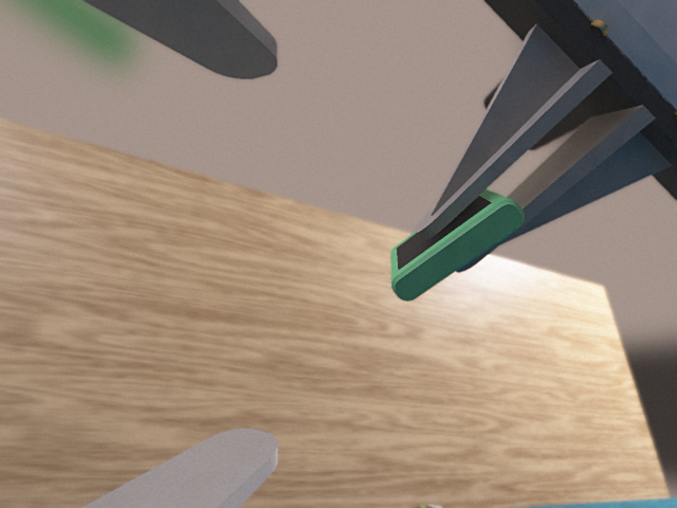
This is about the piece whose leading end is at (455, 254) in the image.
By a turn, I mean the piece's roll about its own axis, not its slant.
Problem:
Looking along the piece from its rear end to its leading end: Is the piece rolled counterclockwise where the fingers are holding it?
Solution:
yes
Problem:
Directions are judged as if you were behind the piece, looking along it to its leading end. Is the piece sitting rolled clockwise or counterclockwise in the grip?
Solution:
counterclockwise
